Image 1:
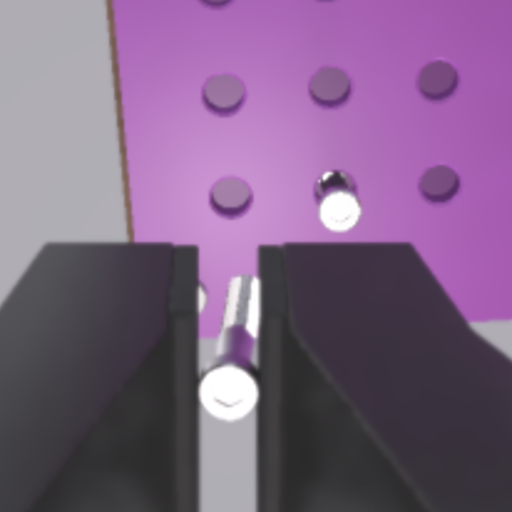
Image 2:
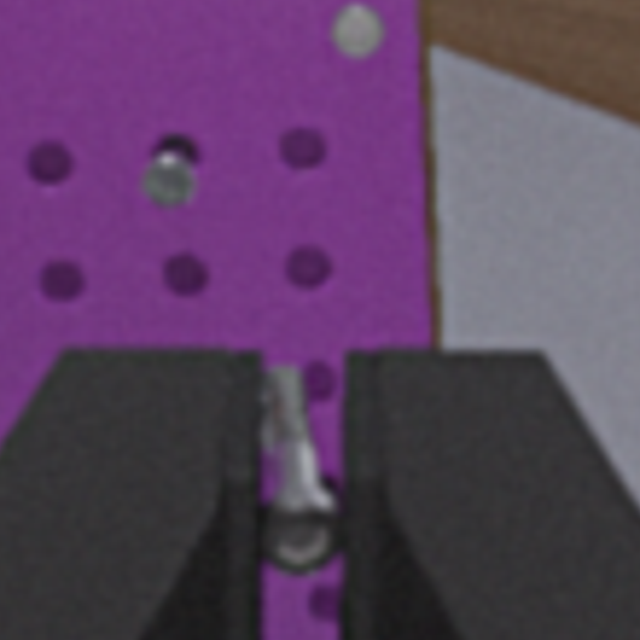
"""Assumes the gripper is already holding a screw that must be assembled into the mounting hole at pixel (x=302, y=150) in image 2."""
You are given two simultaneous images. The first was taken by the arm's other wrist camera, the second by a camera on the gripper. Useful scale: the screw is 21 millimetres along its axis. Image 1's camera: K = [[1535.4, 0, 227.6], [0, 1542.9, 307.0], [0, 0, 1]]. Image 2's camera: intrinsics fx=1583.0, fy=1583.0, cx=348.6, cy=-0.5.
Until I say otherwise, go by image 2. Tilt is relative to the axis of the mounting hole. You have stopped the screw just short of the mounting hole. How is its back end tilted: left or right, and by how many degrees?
Right, 3.9°
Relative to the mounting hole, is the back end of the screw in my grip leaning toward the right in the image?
Yes
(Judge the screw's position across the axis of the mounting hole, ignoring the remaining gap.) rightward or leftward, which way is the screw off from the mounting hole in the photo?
leftward
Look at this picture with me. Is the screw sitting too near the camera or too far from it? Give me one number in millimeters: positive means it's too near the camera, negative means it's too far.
-4.2 mm
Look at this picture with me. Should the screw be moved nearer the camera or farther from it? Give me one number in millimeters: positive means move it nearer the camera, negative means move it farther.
+4.2 mm
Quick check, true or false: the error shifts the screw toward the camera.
False
